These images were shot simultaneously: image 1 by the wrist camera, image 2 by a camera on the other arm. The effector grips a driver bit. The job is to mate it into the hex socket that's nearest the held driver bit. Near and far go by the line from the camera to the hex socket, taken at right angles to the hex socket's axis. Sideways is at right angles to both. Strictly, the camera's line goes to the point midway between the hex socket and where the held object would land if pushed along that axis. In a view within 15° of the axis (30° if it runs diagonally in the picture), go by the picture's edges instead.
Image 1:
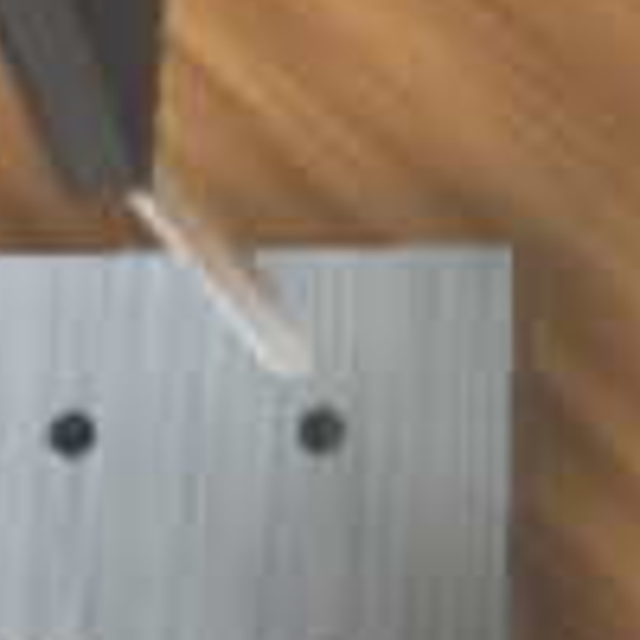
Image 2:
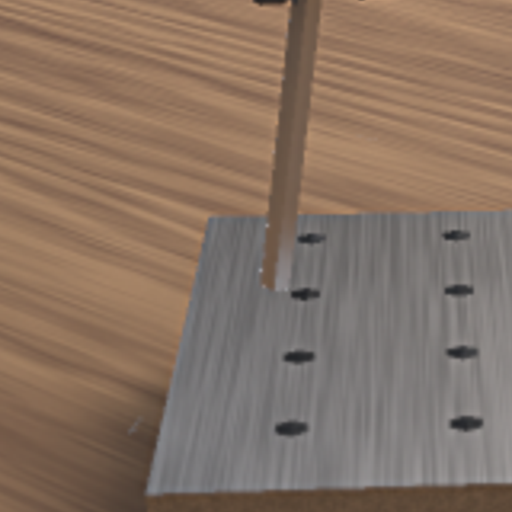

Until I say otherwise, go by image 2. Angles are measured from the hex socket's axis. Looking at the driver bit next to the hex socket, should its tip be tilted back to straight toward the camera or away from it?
Its tip should be tilted back toward the camera.

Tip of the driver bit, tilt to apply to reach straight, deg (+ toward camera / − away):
3.7°

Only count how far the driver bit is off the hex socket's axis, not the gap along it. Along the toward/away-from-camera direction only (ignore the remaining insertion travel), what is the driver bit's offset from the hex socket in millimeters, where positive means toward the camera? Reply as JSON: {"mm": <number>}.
{"mm": -1}

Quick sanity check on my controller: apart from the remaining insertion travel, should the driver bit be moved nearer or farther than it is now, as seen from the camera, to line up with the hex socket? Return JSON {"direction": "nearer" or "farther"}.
{"direction": "nearer"}

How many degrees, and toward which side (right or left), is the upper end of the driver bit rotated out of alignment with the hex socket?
7.6° to the right

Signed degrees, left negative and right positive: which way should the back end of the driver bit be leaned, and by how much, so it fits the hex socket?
-7.6°

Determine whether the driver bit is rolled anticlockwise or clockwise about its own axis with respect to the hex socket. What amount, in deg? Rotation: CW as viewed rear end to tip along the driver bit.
Hard to tell from this view: probably between 10.0° clockwise and 24.0° anticlockwise. I'd look again from closer, or from another side.
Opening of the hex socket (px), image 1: (320, 430)
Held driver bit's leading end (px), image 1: (292, 357)
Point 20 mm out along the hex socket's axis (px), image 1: (274, 344)
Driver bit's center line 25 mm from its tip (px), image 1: (174, 203)
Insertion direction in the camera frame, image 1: [0.09, 0.27, 0.96]
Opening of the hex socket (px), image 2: (291, 428)
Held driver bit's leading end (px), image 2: (274, 285)
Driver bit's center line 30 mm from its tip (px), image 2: (298, 71)
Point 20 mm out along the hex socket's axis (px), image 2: (286, 288)
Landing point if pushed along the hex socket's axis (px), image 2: (279, 425)
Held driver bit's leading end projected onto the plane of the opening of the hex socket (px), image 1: (337, 442)

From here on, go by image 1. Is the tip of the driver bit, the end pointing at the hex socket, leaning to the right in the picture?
Yes

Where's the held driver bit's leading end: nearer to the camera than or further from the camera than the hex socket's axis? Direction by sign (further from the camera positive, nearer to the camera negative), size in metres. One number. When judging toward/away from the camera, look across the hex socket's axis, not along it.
-0.002

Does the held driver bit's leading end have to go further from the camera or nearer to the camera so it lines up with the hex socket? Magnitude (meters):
Further, 0.002 m
